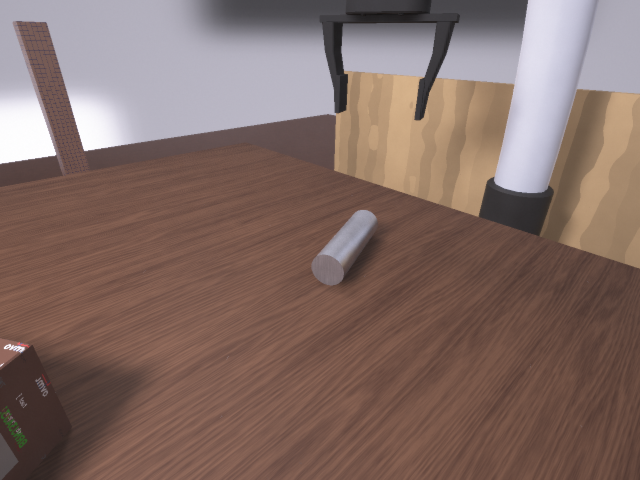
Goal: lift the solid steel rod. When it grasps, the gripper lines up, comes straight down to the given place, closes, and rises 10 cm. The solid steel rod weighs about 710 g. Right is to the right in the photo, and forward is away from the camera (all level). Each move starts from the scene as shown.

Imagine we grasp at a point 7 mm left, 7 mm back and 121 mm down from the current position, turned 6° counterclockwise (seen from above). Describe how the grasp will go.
It swings in the fingers, since they grip too far from its center of mass.

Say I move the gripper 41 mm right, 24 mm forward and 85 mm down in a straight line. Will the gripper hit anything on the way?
No.

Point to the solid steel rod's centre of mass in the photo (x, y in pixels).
(348, 243)
